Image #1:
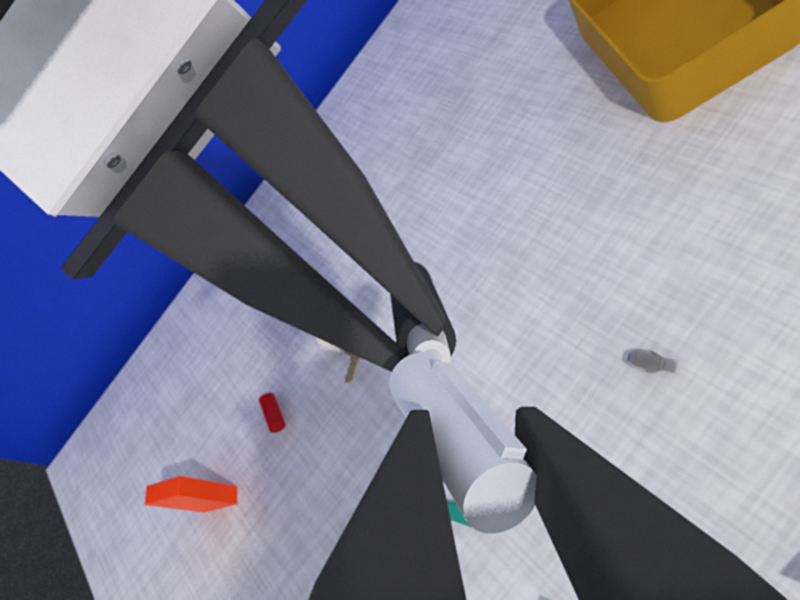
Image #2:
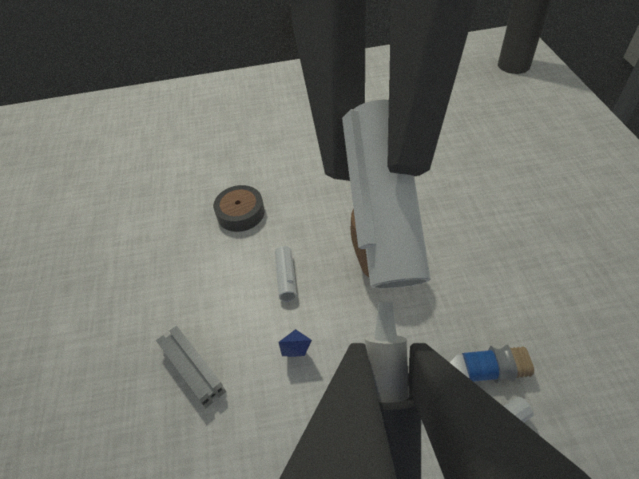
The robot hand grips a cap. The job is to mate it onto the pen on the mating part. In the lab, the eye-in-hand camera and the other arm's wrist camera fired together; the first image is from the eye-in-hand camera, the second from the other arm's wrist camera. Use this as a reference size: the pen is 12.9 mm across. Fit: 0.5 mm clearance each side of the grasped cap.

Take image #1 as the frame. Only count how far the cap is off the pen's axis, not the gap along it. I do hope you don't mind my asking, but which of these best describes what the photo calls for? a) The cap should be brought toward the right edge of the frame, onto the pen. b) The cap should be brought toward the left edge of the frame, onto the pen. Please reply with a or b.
a

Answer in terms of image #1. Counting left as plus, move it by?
-5.1 mm

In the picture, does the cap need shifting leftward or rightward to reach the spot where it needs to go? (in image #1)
It needs shifting rightward.

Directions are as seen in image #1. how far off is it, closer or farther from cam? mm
closer, 1.3 mm

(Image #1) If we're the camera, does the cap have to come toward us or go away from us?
away from us

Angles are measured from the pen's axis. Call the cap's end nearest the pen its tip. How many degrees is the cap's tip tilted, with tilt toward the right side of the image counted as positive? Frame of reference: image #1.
-13°

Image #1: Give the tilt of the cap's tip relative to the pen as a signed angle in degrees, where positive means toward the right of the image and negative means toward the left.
-13°

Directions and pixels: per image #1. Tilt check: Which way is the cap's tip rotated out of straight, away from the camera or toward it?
The tip is rotated 9° toward the camera.

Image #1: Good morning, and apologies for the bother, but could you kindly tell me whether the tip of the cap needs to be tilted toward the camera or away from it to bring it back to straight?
Away
